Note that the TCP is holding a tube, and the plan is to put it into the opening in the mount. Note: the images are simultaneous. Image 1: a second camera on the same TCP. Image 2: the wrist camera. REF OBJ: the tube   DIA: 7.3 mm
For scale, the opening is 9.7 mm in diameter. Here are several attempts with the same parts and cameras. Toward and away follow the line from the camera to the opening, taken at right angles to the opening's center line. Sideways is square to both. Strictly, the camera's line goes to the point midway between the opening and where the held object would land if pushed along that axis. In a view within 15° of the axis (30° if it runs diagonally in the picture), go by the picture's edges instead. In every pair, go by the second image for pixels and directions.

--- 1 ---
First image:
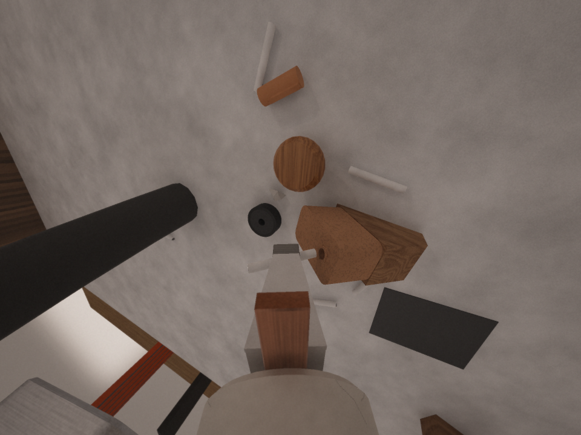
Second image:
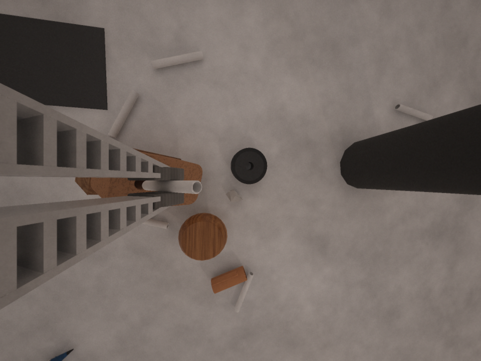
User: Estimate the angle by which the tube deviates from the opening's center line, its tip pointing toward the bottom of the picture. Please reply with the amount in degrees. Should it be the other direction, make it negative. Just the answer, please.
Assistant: 11
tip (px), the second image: [147, 185]
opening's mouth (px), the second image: [142, 183]
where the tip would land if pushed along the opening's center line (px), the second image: [144, 183]

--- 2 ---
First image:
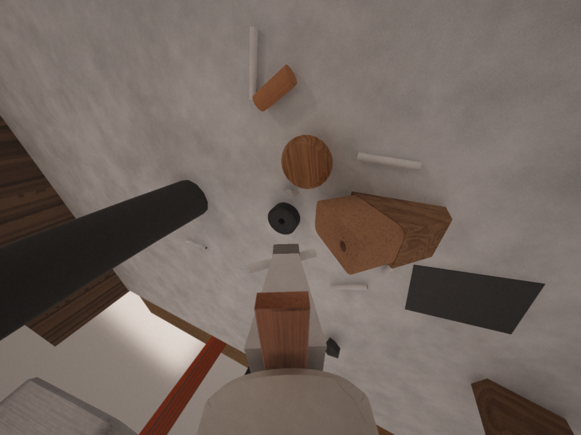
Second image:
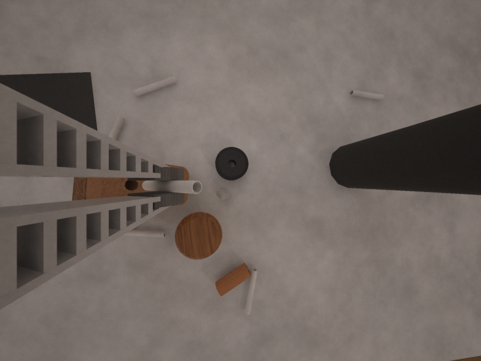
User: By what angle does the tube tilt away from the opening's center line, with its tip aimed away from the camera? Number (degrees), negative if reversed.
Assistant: 0
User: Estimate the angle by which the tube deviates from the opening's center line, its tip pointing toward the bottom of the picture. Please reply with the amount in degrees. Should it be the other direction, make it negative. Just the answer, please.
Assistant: 0
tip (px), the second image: [147, 185]
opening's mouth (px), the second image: [132, 184]
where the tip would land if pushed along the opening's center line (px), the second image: [132, 184]

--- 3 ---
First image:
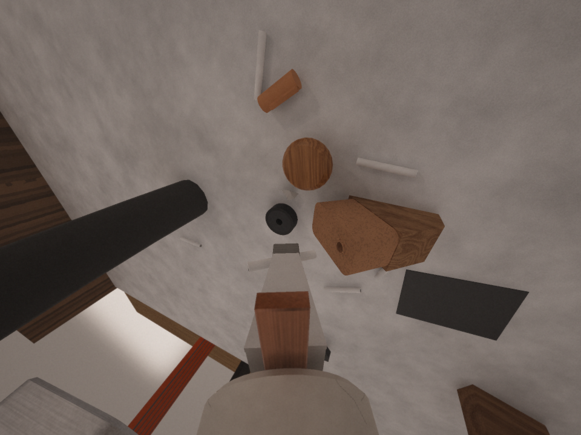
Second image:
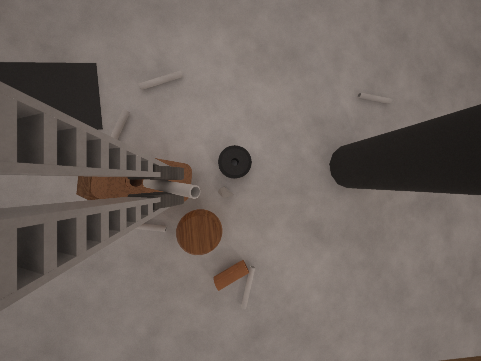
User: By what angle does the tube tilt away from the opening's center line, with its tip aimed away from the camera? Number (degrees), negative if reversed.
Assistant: 1
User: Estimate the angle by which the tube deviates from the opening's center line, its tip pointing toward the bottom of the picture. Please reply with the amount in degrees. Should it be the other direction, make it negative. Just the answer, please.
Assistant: -2
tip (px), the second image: [148, 182]
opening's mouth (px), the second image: [136, 180]
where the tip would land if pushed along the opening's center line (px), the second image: [133, 180]

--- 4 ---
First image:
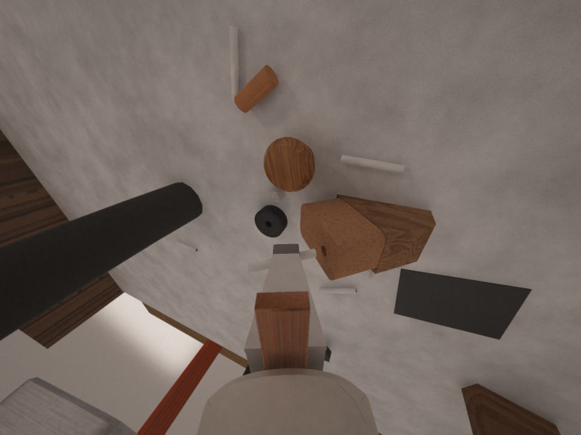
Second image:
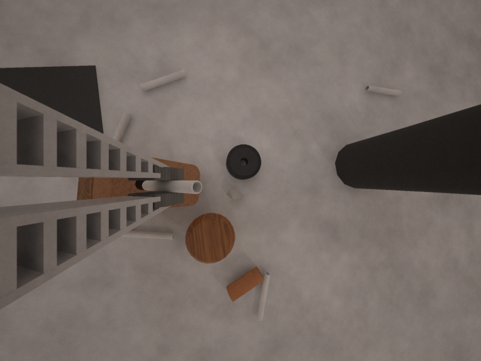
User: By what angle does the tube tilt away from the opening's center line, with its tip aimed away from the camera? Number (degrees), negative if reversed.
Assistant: 0
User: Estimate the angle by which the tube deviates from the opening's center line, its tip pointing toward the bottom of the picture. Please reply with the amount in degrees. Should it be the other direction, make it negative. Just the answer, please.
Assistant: 0
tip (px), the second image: [147, 185]
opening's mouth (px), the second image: [142, 183]
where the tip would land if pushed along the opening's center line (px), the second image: [142, 185]

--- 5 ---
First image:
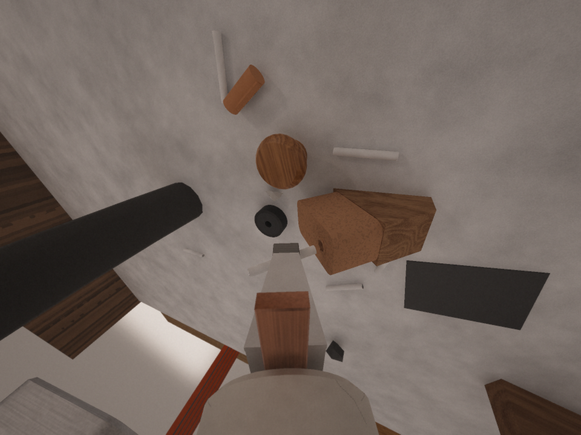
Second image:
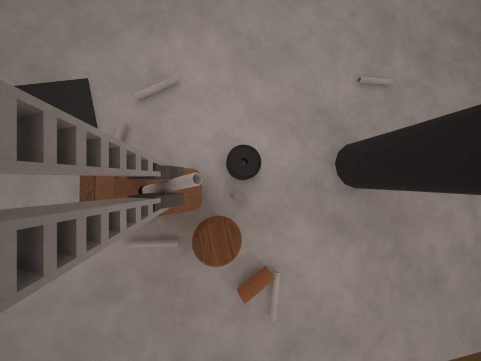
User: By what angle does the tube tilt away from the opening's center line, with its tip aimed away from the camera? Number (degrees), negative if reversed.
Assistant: 0
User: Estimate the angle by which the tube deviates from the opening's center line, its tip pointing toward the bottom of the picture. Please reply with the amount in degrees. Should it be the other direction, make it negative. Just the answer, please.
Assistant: 4
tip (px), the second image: [147, 190]
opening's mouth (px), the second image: [145, 191]
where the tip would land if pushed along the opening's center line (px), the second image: [143, 190]

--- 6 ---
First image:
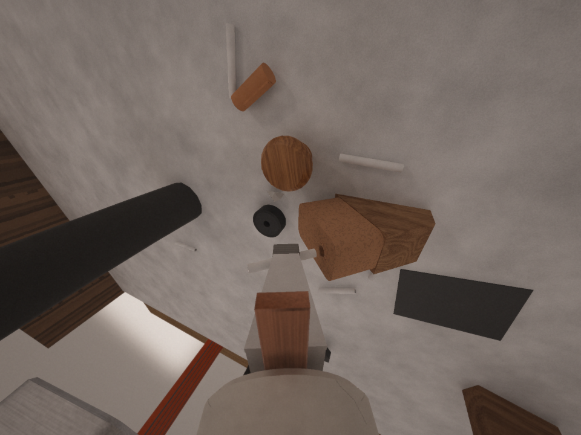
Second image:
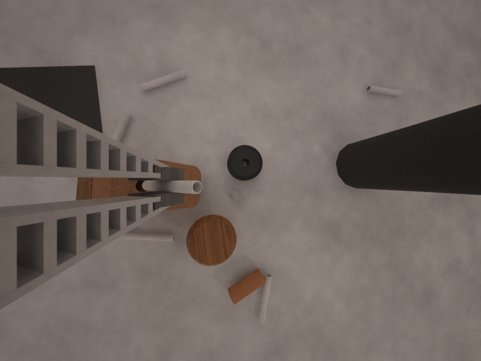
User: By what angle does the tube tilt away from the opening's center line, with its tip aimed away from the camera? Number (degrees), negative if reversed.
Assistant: 0
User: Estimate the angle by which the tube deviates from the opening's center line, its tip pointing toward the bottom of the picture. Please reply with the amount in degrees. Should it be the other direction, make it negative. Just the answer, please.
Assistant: 0
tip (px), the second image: [147, 185]
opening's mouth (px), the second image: [143, 185]
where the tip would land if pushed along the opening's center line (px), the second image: [143, 185]
